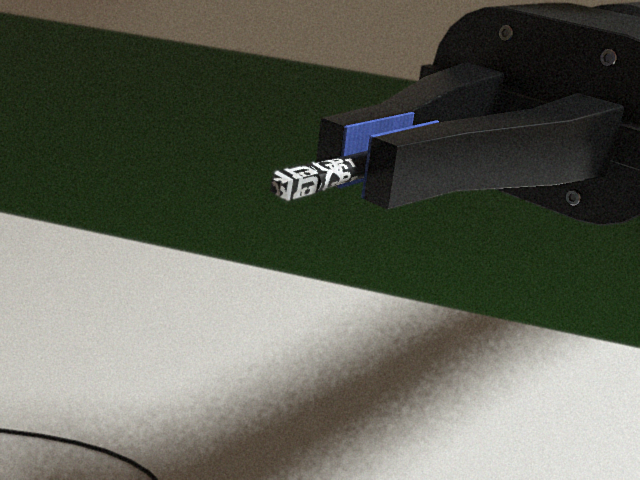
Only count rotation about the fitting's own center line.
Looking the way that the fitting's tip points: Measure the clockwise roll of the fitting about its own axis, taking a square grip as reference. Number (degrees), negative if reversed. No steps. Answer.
-5
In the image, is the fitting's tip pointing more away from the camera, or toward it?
toward
